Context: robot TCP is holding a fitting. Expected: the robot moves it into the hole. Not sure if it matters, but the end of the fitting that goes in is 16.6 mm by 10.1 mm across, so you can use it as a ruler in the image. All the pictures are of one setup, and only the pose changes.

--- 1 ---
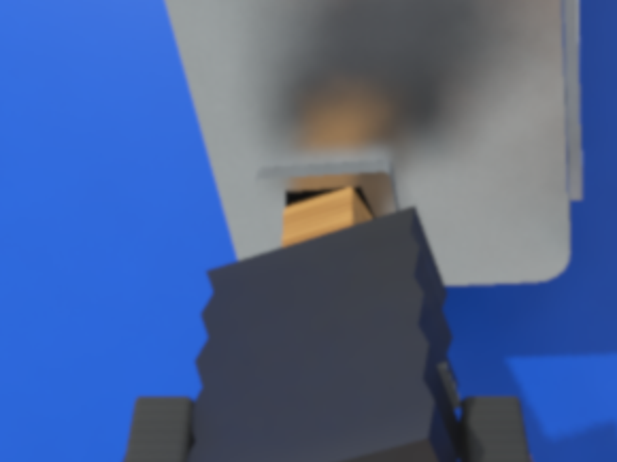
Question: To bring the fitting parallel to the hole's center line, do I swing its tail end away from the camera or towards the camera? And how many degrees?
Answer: 7.5° away
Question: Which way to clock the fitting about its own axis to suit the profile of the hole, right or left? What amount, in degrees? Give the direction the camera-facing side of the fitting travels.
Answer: 10.8° right
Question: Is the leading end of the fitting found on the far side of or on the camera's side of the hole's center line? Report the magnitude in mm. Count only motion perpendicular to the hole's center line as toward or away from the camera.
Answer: 0 mm
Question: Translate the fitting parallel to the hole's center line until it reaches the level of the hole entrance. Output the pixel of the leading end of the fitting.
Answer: (328, 215)
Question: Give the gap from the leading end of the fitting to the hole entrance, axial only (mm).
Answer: 1

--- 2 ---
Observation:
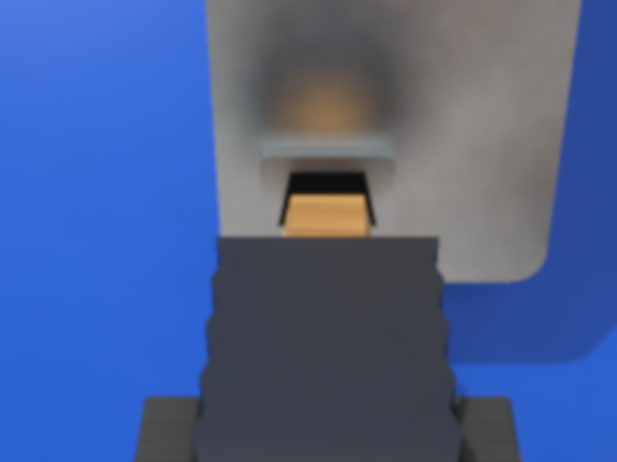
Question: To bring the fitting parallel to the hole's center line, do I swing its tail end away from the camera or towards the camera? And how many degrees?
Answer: 0.0°
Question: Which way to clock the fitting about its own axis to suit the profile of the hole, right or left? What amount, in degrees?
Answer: 0.0°
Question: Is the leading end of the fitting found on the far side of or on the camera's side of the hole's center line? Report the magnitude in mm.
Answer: 0 mm
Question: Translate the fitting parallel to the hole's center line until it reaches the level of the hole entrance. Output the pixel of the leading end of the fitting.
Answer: (327, 199)
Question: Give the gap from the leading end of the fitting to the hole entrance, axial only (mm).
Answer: 7

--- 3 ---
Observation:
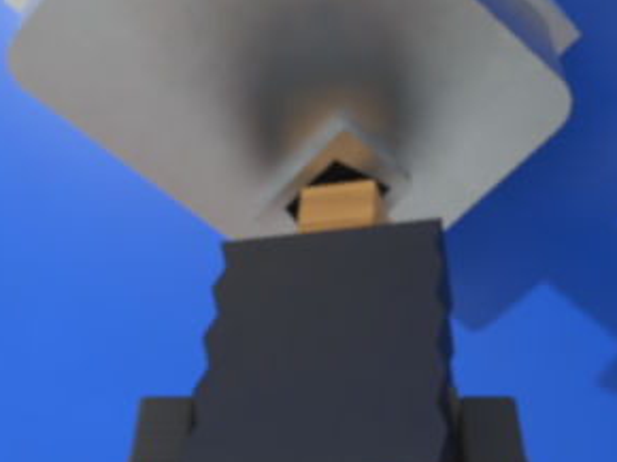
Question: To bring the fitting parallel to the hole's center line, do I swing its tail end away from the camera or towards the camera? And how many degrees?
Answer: 2.8° towards
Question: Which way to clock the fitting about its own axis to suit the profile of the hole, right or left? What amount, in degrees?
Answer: 38.6° left
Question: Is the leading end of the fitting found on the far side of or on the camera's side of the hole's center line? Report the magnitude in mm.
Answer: 0 mm
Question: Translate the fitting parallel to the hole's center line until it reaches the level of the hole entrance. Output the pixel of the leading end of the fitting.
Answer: (342, 200)
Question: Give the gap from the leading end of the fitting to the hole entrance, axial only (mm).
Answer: 2

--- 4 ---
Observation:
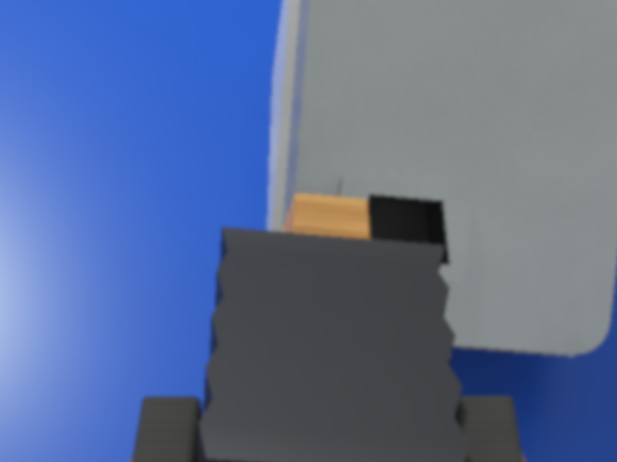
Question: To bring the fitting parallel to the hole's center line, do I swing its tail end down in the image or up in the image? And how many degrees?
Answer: 33.3° up
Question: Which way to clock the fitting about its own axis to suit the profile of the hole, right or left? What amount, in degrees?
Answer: 0.9° right
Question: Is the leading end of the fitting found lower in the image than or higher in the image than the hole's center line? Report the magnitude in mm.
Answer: 1 mm higher
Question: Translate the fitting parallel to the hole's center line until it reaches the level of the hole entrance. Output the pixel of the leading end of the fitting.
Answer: (325, 220)
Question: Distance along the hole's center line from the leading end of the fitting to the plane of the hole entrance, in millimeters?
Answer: Can't tell exactly from nearly end-on: about 1 to 24 mm. A side view would settle it.

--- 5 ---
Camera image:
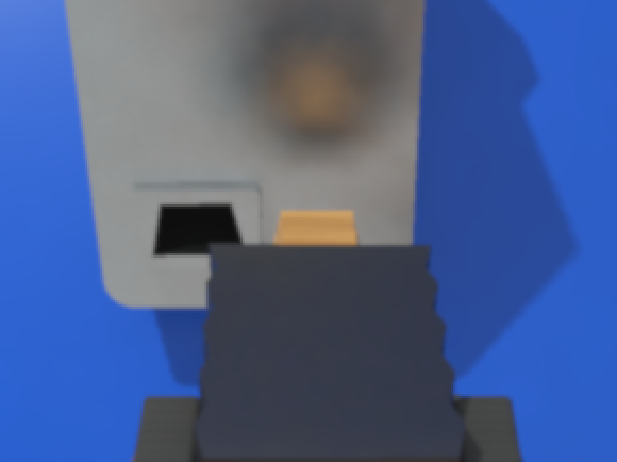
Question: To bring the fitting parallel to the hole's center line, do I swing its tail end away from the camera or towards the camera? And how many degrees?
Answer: 2.3° away
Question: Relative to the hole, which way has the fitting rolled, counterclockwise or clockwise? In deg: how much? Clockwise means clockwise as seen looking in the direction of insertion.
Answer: 1.2° clockwise
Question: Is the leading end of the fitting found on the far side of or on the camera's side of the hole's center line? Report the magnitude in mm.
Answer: 10 mm to the camera's side
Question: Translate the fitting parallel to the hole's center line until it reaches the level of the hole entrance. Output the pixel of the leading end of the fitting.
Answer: (316, 191)
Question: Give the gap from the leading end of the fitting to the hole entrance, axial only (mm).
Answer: 15

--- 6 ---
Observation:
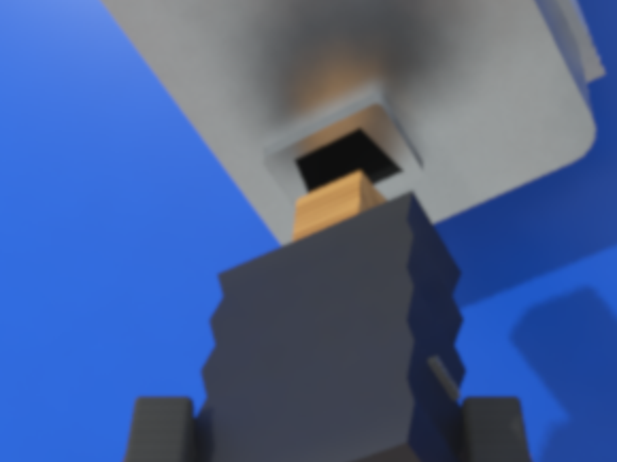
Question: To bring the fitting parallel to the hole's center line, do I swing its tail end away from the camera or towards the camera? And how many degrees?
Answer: 0.0°
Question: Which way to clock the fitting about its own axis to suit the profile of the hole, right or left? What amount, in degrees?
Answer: 1.5° left
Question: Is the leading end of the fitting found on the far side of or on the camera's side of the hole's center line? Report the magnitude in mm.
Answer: 3 mm to the far side
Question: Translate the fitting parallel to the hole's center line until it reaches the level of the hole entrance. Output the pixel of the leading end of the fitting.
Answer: (344, 183)
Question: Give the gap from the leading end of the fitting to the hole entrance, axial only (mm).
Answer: 7

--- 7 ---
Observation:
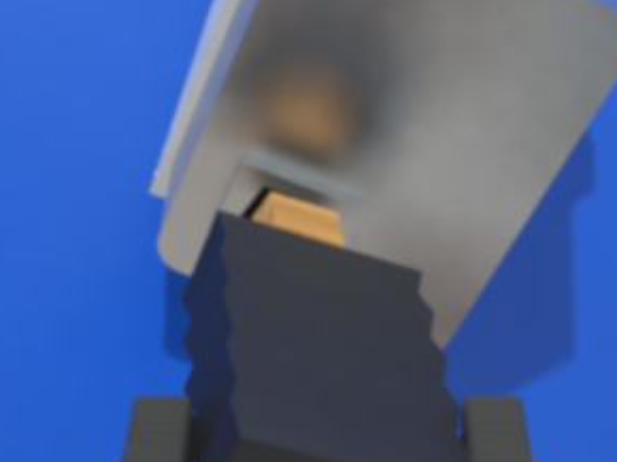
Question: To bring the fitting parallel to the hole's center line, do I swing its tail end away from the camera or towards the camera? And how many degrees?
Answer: 1.3° away
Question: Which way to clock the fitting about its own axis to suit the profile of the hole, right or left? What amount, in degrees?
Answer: 1.4° right
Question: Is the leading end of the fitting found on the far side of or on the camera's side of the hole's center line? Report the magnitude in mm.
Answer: 5 mm to the camera's side
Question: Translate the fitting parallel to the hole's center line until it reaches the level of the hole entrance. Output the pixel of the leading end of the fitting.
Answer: (294, 201)
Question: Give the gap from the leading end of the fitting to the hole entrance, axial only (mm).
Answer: 8

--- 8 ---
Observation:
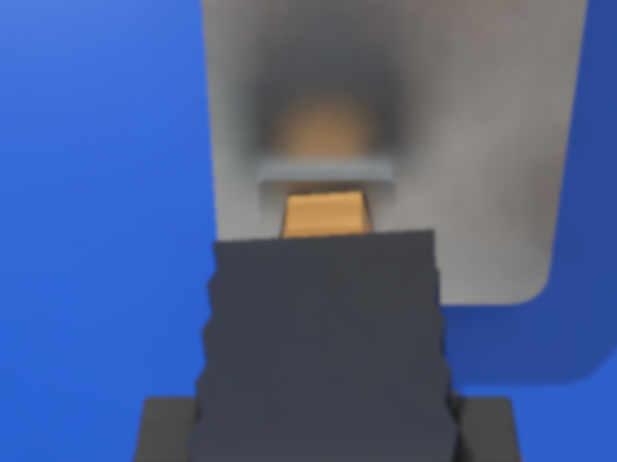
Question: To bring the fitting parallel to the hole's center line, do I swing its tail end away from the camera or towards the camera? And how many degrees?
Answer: 0.3° towards
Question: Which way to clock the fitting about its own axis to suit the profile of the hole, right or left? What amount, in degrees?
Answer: 3.7° right
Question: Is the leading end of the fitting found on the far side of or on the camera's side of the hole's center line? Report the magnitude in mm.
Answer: 2 mm to the camera's side
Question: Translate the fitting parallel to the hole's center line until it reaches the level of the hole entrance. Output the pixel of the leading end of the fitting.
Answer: (326, 213)
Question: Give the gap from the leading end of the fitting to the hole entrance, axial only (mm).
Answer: 2
